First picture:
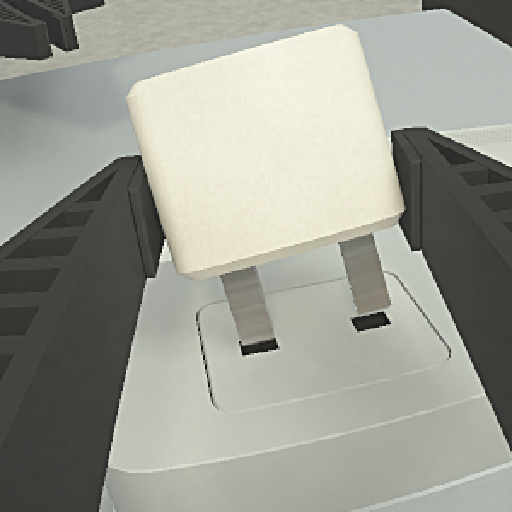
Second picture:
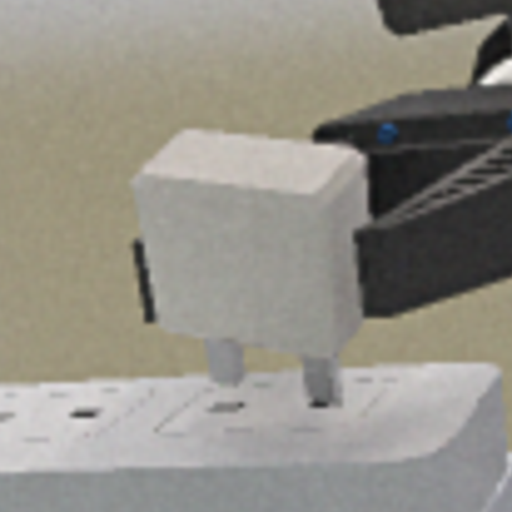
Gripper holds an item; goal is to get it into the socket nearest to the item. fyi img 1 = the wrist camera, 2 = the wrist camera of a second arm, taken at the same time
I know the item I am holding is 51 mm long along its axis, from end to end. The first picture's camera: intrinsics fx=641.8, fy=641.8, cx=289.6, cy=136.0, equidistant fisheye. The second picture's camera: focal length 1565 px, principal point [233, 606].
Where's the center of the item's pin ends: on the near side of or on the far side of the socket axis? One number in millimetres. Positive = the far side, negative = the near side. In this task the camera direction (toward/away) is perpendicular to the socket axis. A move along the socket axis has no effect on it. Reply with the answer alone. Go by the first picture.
-1
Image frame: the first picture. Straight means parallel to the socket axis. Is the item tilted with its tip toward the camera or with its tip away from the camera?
It's tilted 16° with its tip toward the camera.
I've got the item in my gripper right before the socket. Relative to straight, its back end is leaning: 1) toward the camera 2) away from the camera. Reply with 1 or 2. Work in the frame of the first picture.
2
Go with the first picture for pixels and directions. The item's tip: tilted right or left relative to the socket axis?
right
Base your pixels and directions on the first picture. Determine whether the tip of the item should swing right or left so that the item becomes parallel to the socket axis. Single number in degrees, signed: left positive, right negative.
11
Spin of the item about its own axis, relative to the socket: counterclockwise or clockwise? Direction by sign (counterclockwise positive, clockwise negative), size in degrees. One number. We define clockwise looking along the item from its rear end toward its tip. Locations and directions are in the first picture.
-9
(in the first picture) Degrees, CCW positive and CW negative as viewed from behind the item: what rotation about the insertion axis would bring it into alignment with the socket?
9°
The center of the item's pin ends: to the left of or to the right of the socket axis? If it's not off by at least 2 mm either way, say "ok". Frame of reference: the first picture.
ok
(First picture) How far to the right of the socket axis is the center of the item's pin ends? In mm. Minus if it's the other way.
0
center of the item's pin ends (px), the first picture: [316, 325]
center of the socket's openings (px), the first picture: [315, 333]
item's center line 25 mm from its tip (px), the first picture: [279, 197]
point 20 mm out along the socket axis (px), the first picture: [308, 242]
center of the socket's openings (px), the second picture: [275, 405]
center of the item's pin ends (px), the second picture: [276, 389]
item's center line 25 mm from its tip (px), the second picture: [262, 283]
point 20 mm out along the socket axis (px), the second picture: [262, 309]
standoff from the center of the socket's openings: 3 mm
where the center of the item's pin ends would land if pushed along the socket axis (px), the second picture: [277, 403]
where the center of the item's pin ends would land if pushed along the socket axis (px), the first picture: [317, 337]
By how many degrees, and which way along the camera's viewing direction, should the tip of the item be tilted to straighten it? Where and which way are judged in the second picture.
20° toward the camera
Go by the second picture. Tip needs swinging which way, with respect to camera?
Toward the camera.
